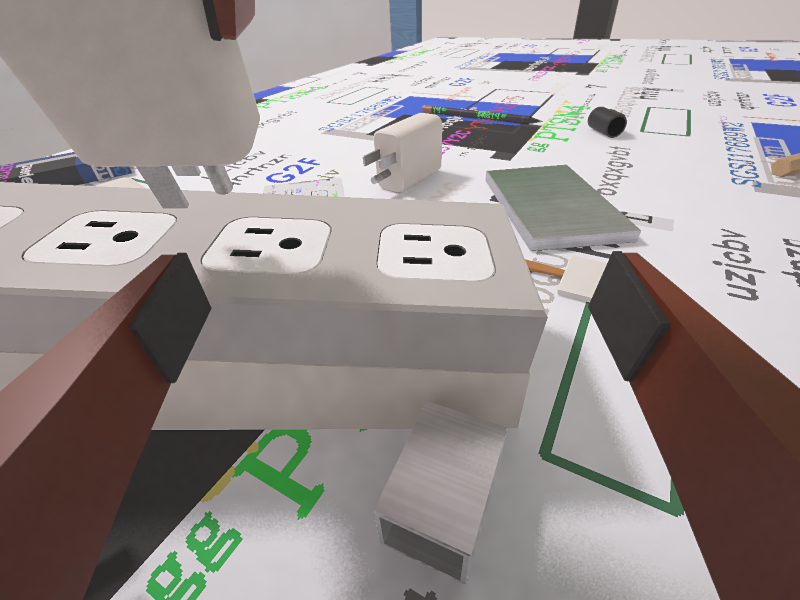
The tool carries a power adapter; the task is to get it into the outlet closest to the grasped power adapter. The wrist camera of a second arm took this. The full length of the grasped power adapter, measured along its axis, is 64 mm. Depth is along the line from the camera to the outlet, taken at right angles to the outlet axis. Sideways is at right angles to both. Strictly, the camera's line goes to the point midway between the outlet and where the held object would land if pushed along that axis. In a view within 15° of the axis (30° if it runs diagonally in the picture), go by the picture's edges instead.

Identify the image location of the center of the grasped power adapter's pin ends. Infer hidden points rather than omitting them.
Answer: x=202, y=190

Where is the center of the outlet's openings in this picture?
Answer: x=270, y=242

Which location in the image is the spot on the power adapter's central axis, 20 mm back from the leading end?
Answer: x=167, y=122

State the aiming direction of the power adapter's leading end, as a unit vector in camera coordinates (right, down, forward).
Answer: [-0.01, 0.55, 0.83]

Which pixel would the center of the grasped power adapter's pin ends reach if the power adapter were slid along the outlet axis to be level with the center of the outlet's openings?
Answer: x=216, y=240

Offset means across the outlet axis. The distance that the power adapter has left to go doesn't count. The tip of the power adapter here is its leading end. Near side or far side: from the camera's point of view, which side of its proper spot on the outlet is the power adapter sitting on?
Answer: Far side

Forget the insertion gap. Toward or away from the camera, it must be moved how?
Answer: Toward the camera

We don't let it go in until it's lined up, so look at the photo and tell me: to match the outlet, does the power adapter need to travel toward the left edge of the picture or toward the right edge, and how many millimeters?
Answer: Toward the right edge, 14 mm

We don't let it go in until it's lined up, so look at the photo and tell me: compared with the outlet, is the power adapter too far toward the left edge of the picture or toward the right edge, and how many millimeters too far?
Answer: Toward the left edge, 14 mm

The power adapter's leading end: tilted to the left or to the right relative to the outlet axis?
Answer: Right

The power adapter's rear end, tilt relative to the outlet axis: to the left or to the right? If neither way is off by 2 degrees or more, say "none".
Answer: Left

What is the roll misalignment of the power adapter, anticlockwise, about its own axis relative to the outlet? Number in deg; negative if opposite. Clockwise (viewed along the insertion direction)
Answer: +3

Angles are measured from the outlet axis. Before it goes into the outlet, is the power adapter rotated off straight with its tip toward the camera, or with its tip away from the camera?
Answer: It's rotated with its tip away from the camera.

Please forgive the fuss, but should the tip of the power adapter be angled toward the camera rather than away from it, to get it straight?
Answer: Yes
